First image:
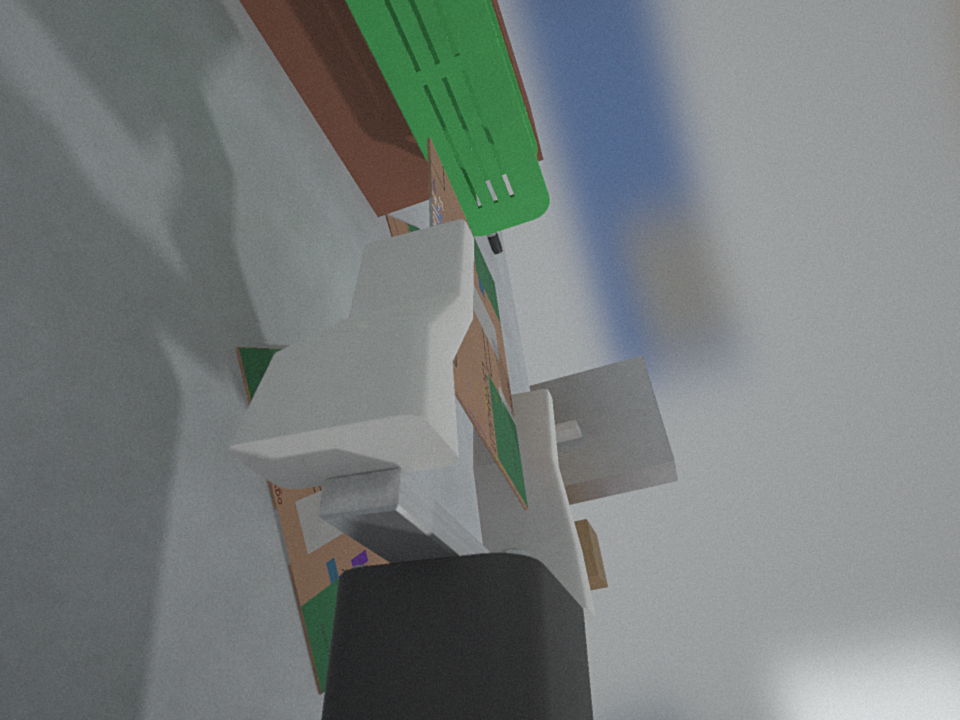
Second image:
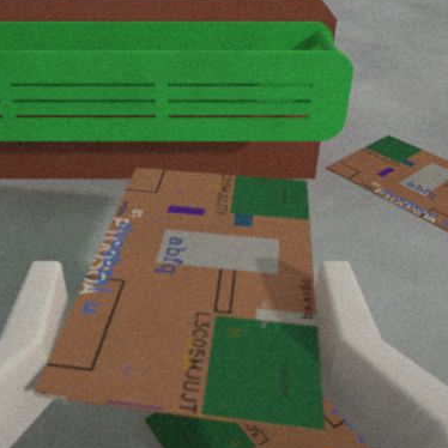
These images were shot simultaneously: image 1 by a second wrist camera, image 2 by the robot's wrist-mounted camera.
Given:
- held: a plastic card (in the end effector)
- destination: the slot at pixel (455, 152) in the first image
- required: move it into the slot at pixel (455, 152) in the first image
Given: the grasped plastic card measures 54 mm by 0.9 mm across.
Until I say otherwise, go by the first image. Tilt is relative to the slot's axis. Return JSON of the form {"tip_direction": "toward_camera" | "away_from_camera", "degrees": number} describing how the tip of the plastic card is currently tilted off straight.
{"tip_direction": "away_from_camera", "degrees": 8.5}
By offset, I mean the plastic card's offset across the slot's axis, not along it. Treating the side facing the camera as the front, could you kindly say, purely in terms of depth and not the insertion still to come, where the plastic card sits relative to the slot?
In front of it
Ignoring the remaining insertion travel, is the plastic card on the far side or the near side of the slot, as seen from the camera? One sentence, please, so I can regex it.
It is on the near side.
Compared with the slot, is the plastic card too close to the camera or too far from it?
Too close
